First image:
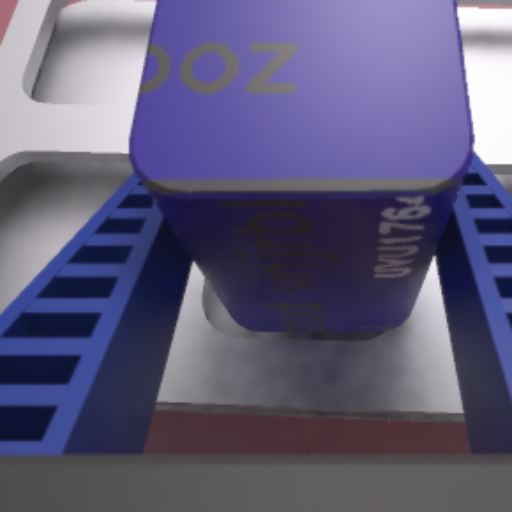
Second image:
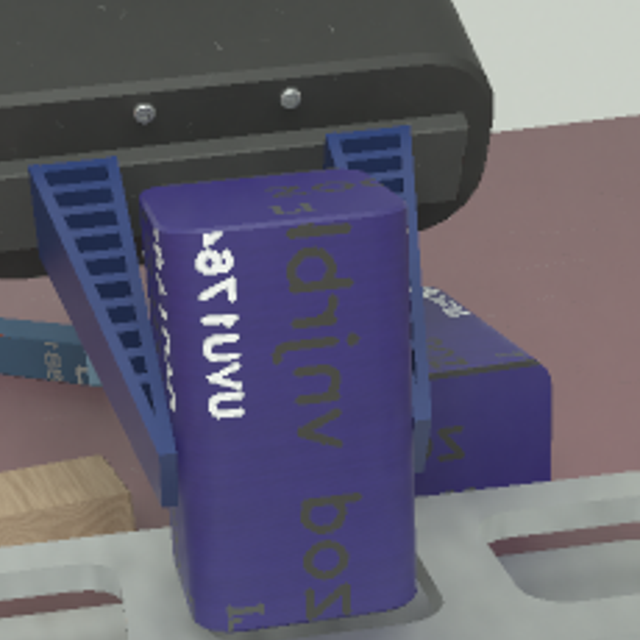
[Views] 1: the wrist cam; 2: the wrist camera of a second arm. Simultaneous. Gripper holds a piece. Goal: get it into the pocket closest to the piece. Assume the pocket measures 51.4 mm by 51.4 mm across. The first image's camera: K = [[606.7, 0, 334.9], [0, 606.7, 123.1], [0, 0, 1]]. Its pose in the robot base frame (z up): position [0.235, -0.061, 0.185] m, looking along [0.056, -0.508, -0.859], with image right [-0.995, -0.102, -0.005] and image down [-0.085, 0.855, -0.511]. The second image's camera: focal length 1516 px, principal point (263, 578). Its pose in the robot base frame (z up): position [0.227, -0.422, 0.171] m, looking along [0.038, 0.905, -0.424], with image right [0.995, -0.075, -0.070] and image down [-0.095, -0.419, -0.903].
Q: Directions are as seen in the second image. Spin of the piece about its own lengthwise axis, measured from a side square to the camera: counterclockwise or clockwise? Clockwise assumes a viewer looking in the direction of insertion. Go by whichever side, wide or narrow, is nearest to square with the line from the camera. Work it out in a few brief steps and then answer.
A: Across its tip, its midline runs from (186, 590) to (394, 562)
Square to the camera, that would run from (185, 582) to (397, 569)
So it's rolled about 10° counterclockwise
=> counterclockwise
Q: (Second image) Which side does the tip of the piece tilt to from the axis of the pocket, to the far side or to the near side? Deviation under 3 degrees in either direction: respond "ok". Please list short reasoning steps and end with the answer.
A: Tip at (291, 576)
50 mm back along its center line: (277, 359)
If it were straight, that would be at (276, 359)
The difference has a component of 0.1 px to the far side
At about 1.41 px/mm, that's 0.1 / 1.41 = 0.1 mm
Its top leans asin(0.1 / 50) = 0° that way
=> ok
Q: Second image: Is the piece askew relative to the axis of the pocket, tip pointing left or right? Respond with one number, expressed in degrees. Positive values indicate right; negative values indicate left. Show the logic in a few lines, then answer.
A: Tip at (291, 576)
50 mm back along its center line: (277, 359)
If it were straight, that would be at (276, 359)
The difference has a component of 1.6 px right
At about 4.8 px/mm, that's 1.6 / 4.8 = 0.3 mm
Its top leans asin(0.3 / 50) = 0° that way
=> 0
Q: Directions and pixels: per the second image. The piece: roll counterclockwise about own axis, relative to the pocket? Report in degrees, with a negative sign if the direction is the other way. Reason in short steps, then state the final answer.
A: Across its tip, its midline runs from (186, 590) to (394, 562)
Matched to the pocket, that would run from (185, 588) to (394, 563)
So it's rolled about 2° counterclockwise
=> 2
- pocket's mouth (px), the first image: (303, 241)
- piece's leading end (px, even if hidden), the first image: (321, 239)
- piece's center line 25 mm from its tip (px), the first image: (317, 202)
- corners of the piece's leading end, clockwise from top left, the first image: (241, 162), (403, 161), (414, 328), (226, 329)
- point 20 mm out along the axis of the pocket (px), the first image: (299, 213)
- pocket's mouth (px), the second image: (313, 582)
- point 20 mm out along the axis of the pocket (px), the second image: (307, 499)
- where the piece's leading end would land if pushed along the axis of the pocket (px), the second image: (291, 584)
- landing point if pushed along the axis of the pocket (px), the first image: (321, 242)
